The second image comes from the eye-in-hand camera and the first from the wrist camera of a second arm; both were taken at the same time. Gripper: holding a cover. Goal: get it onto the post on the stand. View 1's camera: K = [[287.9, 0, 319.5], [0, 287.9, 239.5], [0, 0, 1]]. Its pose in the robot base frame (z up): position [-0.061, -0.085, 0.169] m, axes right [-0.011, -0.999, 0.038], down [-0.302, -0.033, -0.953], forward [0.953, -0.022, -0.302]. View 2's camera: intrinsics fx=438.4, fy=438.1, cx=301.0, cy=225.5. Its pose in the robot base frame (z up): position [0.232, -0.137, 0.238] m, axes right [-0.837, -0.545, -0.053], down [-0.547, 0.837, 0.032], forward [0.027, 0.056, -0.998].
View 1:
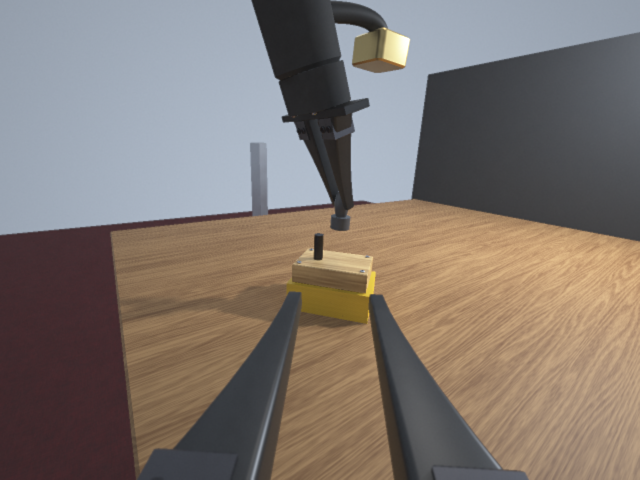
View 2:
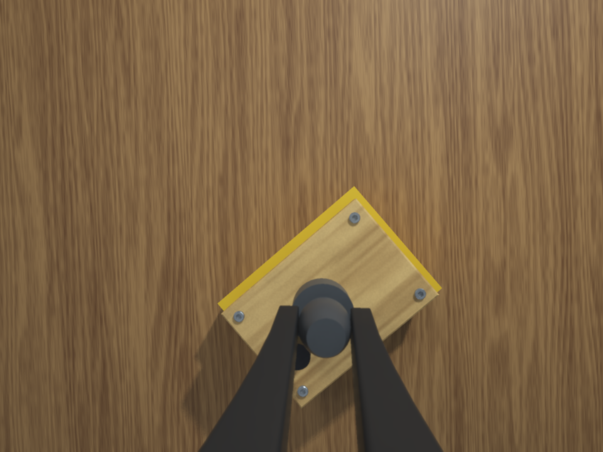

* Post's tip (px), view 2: (296, 357)
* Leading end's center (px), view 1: (339, 228)
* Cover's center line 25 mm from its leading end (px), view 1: (342, 203)
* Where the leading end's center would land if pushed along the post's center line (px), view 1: (339, 234)
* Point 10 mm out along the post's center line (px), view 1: (319, 224)
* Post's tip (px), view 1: (319, 234)
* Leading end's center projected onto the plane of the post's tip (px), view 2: (321, 303)
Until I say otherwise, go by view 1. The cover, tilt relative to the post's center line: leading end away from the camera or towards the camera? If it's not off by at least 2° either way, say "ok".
ok
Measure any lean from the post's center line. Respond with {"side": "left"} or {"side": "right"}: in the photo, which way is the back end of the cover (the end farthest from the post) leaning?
{"side": "right"}
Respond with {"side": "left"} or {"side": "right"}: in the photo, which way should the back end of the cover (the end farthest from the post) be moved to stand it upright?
{"side": "left"}
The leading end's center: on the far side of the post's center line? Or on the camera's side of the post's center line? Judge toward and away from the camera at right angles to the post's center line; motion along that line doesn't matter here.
Far side
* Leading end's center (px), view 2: (321, 307)
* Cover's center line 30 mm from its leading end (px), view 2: (325, 331)
